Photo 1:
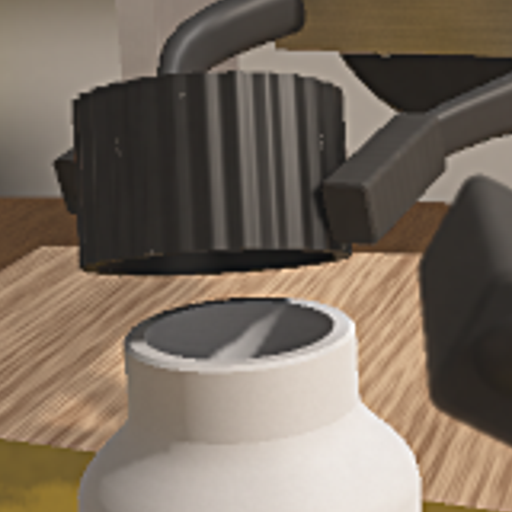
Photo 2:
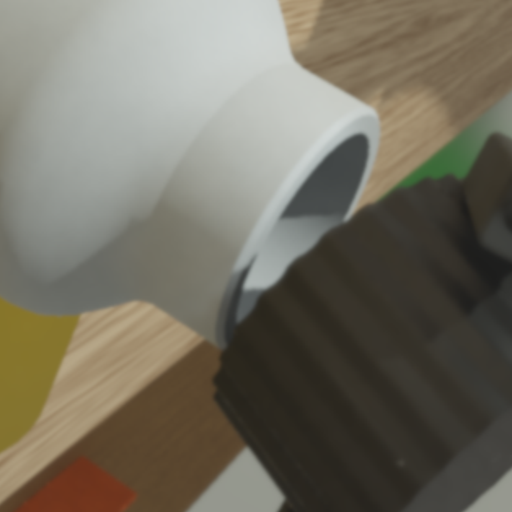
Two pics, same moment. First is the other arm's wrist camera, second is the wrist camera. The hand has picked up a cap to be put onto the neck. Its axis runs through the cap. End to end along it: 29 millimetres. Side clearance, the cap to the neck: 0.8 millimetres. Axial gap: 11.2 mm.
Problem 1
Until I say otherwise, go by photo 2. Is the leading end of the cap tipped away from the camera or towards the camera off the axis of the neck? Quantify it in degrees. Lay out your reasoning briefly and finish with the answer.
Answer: If it were straight, the cap would be seen about 81° from end-on
It's seen about 69° from end-on
Its tail end leans 81 - 69 = 12° towards the camera, so its leading end points away from the camera
So: away, 12°
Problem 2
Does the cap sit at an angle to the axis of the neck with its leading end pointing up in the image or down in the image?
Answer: up
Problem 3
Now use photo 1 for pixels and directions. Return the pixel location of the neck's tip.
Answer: (239, 329)
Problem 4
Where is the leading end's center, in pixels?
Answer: (216, 263)
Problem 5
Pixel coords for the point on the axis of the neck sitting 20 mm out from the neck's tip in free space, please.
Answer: (232, 217)
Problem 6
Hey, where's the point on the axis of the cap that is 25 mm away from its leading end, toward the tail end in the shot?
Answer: (209, 121)
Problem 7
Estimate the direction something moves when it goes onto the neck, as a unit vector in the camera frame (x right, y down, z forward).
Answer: [0.04, 0.96, 0.26]
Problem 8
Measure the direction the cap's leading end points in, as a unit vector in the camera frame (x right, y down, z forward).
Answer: [0.06, 0.99, -0.09]
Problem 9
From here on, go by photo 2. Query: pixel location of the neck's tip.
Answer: (307, 233)
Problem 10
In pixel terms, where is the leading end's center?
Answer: (356, 301)
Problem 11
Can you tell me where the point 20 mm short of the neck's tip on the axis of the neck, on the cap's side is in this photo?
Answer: (426, 306)
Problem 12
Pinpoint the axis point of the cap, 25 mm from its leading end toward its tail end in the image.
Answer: (475, 436)
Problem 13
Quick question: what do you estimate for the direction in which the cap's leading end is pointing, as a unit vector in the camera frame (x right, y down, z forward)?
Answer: [-0.63, -0.67, 0.39]
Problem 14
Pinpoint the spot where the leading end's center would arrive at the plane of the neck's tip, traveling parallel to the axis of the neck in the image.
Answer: (291, 261)
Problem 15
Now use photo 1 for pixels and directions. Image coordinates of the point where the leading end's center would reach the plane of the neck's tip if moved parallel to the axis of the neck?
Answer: (221, 324)
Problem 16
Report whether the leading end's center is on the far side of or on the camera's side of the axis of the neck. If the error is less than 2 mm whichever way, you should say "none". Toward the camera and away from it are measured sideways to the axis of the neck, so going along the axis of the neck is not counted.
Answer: far side
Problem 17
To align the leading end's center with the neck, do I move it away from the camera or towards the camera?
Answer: towards
